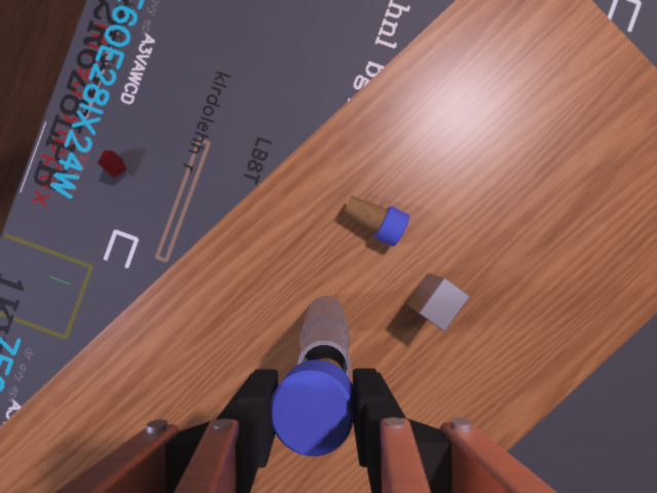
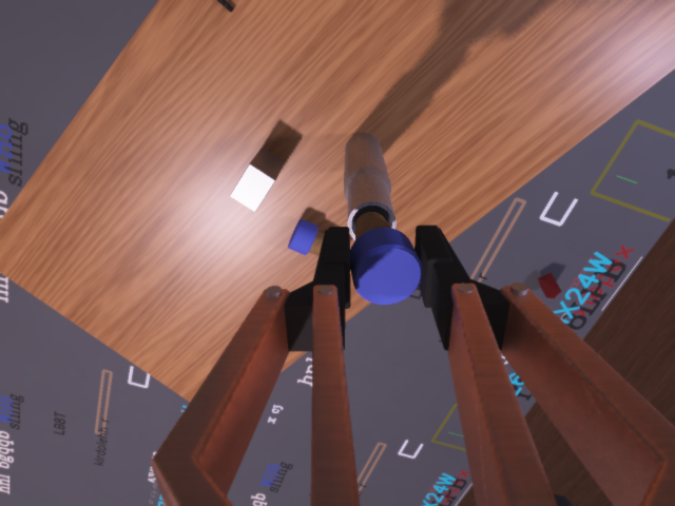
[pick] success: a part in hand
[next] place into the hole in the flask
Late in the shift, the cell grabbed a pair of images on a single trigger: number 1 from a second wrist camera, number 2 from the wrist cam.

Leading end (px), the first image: [326, 375]
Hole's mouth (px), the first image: [324, 367]
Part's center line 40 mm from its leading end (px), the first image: [312, 410]
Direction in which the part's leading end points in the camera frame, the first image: [0.11, 0.04, 0.99]
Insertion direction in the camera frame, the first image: [0.01, 0.01, 1.00]
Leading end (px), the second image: [370, 226]
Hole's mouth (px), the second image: [371, 224]
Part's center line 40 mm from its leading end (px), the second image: [386, 272]
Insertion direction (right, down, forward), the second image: [0.03, -0.45, 0.89]
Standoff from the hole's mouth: 6 mm
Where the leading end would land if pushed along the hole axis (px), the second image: [370, 221]
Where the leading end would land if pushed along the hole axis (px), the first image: [326, 371]

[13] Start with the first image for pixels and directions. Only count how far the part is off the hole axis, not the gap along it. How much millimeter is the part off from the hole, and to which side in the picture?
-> 1 mm to the right

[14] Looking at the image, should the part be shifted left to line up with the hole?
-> Yes

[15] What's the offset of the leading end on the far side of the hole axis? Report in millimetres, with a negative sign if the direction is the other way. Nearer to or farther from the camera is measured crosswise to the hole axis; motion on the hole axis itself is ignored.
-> 2

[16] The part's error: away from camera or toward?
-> Away from the camera.

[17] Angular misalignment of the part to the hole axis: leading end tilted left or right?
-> Right

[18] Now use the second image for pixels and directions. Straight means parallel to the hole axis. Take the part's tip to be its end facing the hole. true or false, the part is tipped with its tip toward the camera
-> true

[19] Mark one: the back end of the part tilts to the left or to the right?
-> right

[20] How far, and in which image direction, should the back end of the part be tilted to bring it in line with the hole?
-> 5.5° to the left
